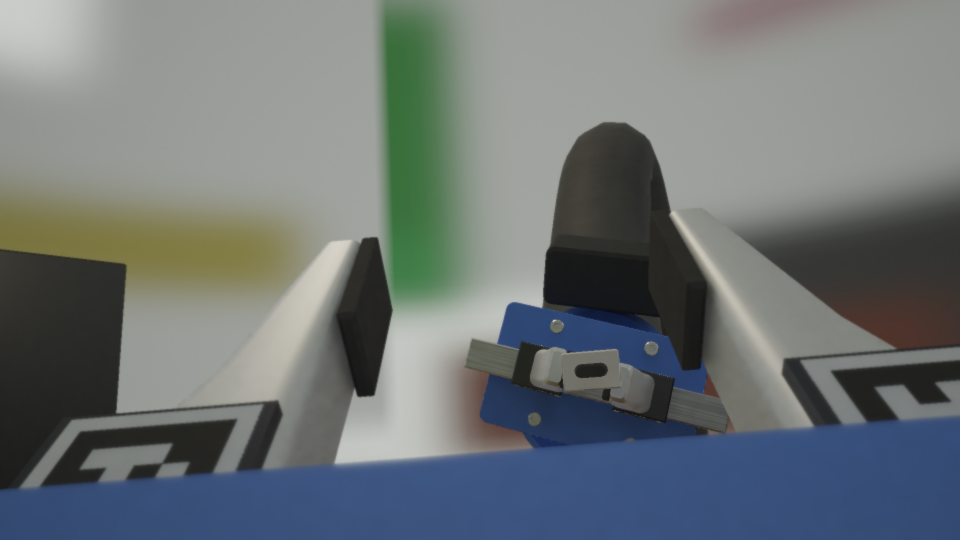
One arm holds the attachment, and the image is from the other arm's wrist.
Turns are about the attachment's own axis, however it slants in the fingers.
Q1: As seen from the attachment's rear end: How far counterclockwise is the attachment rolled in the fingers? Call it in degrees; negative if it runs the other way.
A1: -19
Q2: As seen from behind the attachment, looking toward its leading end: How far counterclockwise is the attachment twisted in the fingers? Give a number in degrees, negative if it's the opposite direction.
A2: -19
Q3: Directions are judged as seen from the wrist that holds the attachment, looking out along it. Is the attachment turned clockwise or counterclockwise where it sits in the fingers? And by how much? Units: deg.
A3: clockwise, 19°
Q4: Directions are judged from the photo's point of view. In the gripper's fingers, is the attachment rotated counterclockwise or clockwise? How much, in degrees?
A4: counterclockwise, 19°
